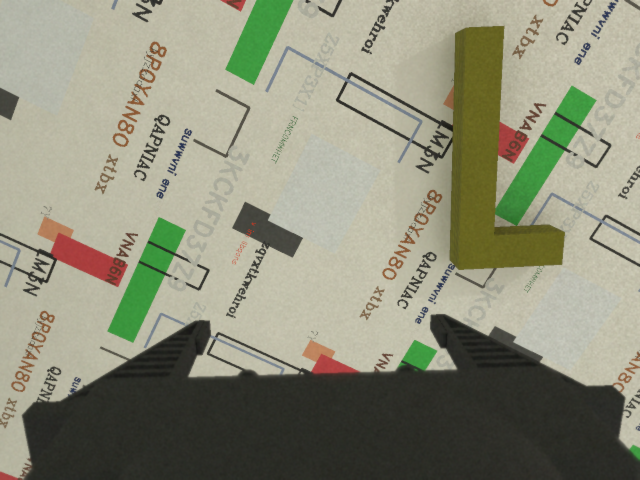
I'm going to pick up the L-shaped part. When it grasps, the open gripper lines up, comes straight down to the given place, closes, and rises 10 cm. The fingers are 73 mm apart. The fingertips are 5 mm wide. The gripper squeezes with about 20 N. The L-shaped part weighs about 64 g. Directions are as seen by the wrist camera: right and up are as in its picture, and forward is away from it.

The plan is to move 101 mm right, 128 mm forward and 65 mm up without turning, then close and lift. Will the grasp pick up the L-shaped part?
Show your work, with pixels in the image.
Open fingertips: (428, 179) and (551, 177)
Their height above the table: 10 mm
Way in: clear.
The fingers overlap it by 10 mm from their tips.
Width at the pads: 19 mm
Once gripped, the pads press on it head-on.
Weight: about 64 g
Center of mass: (486, 176), 6 mm horizontally from the middle of where it's gripped
The pads can hold that.
Answer: Yes.
